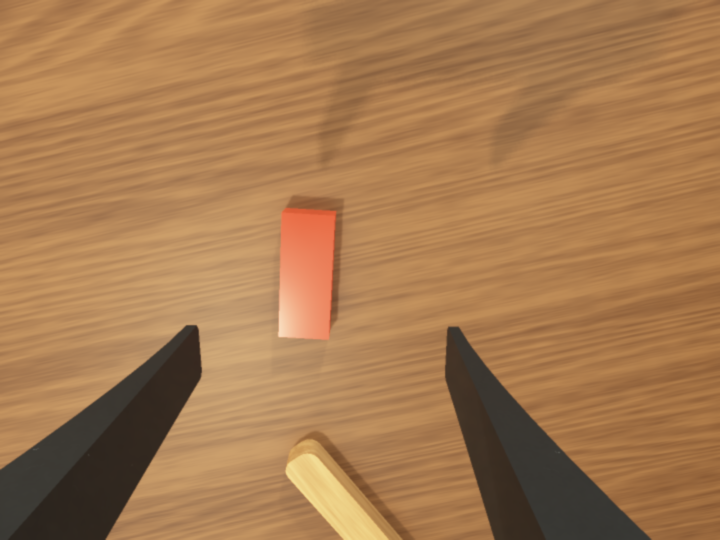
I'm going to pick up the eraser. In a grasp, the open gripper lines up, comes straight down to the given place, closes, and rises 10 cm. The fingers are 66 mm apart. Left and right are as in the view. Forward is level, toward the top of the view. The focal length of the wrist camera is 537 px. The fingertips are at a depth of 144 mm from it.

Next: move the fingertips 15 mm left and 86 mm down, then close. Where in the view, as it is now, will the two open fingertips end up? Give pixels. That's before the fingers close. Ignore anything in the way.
(224, 267) and (380, 268)

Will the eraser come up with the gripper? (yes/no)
no

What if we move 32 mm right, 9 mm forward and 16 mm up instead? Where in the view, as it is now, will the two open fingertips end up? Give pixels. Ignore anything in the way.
(311, 342) and (592, 344)

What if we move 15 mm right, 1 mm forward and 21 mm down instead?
(268, 318) and (483, 319)

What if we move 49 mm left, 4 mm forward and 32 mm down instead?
(76, 297) and (280, 298)

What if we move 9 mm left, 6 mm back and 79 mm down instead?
(235, 284) and (395, 285)

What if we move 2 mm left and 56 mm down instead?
(239, 287) and (417, 288)

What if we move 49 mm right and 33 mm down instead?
(377, 309) and (579, 310)

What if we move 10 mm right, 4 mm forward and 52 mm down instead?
(269, 280) and (453, 281)

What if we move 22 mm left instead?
(117, 349) and (362, 351)
